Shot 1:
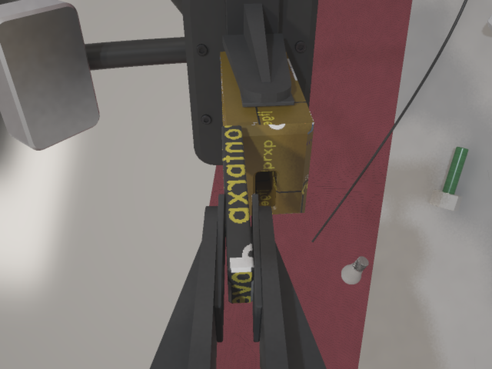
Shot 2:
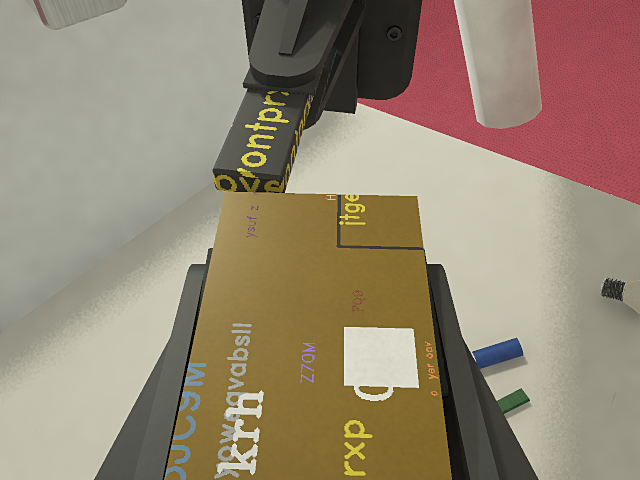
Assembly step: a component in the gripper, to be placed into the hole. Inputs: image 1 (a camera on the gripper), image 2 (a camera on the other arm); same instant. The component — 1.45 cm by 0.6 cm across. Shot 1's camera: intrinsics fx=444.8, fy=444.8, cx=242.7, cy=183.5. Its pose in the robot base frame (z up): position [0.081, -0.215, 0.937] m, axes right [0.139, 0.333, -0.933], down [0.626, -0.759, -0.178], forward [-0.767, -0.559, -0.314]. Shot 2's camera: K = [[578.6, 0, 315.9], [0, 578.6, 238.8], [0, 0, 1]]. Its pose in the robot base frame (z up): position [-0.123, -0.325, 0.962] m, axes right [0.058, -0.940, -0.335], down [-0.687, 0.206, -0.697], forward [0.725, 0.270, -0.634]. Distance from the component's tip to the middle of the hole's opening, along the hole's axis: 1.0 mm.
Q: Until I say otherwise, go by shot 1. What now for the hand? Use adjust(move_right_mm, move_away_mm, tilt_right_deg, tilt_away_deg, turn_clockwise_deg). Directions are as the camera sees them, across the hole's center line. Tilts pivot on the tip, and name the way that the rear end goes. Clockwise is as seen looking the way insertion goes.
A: adjust(8.6, 21.9, 2, -7, 0)

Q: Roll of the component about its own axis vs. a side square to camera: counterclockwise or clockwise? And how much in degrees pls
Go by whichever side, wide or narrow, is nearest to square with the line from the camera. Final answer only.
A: clockwise, 2.2 degrees
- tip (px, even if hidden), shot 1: (231, 143)
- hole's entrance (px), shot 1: (265, 191)
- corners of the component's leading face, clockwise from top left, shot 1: (223, 126), (239, 125), (239, 158), (224, 159)
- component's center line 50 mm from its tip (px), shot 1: (240, 284)
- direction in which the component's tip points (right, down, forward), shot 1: [-0.06, -0.71, 0.70]
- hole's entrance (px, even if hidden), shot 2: (348, 230)
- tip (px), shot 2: (247, 185)
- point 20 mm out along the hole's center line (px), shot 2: (348, 169)
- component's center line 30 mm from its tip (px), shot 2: (278, 99)
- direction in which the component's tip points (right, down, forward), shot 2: [-0.17, 0.73, -0.66]
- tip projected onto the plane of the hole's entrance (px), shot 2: (247, 188)
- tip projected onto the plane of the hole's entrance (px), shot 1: (231, 141)

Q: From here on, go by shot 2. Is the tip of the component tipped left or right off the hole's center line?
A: left
